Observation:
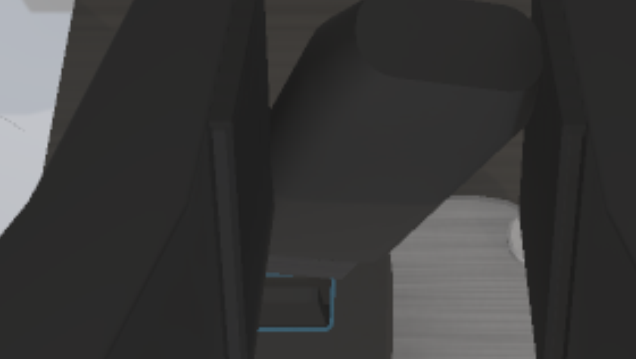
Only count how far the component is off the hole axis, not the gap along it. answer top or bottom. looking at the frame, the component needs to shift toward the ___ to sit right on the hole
bottom
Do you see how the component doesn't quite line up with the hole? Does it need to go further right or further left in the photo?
It needs to go further left.
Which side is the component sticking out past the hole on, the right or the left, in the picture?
right
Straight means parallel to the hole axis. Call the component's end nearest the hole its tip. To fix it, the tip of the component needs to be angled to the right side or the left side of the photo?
It needs to be angled to the right side.
